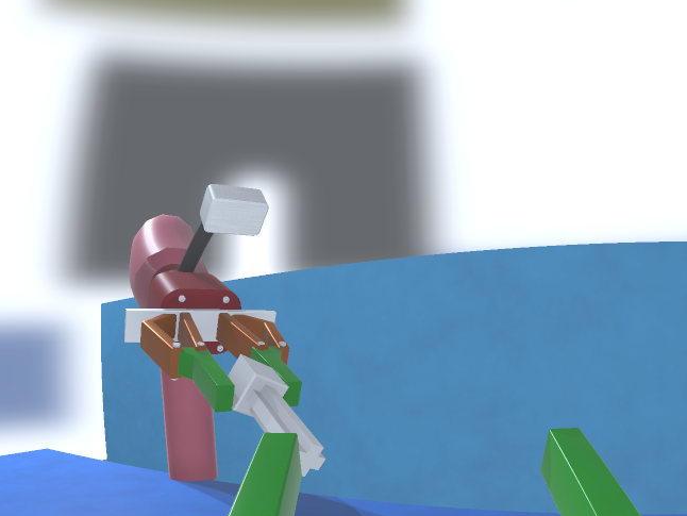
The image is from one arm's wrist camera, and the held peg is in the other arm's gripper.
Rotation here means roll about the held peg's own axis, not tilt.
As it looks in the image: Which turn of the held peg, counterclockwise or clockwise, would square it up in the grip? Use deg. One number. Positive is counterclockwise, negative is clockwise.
24.1
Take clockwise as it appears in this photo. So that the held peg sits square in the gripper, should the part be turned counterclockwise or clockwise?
Counterclockwise
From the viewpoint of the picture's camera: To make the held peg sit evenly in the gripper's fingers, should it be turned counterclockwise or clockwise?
Counterclockwise
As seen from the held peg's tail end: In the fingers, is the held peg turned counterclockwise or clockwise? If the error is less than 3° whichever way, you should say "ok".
Counterclockwise
